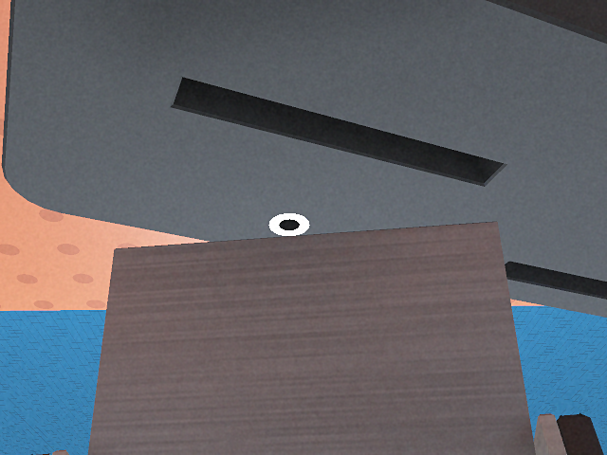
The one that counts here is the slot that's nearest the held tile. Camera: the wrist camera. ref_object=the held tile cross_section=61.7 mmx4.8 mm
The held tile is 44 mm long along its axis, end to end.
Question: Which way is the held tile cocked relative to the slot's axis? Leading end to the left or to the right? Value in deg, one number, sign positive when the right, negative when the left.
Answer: 1

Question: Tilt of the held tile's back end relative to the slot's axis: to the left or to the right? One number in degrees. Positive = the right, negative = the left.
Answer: -1

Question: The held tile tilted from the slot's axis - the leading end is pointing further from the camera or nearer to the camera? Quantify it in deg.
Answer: nearer, 7°

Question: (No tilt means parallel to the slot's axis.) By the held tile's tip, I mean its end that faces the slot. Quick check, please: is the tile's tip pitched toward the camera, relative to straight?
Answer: Yes

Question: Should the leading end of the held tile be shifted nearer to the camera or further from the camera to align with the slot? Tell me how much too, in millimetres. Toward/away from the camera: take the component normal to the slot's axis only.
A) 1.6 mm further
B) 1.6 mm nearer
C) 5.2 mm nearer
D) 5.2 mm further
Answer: A

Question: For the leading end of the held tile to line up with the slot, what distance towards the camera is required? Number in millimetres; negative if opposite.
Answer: -1.6

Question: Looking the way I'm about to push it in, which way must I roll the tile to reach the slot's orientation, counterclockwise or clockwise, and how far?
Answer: Clockwise, 30°.

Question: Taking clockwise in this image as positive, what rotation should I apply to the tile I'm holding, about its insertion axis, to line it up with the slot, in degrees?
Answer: +30°
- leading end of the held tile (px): (301,241)
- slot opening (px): (349,137)
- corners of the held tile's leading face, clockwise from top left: (114,248), (497,220), (493,234), (124,259)
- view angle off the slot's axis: 49°
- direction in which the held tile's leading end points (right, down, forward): [-0.01, -0.89, 0.46]
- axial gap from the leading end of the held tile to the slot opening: 23.1 mm
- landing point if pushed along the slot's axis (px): (299,134)
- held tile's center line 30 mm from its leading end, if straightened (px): (306,424)
